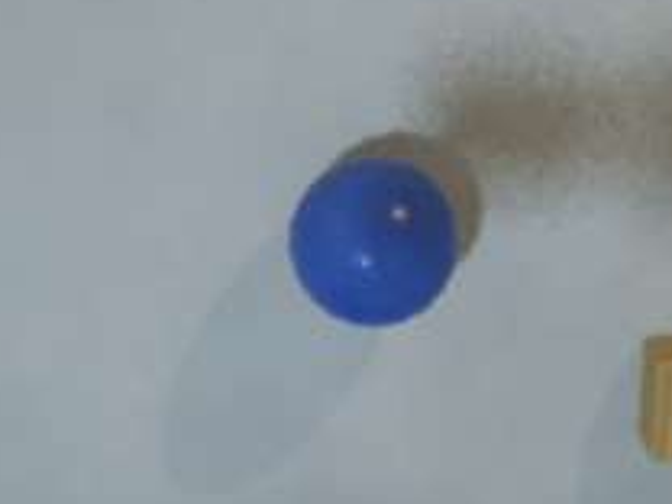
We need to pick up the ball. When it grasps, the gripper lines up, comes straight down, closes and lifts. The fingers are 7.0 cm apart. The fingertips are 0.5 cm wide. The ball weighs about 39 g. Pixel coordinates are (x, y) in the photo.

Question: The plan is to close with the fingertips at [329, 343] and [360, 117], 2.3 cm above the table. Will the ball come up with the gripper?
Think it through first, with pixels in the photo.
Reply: Way in: clear.
The fingers overlap it by 2.6 cm from their tips.
Width at the pads: 4.7 cm
Once gripped, the pads press on it about 20° from head-on.
Weight: about 39 g
Center of mass: [374, 241], 0.9 cm horizontally from the middle of where it's gripped
The pads can hold that.
Answer: Yes
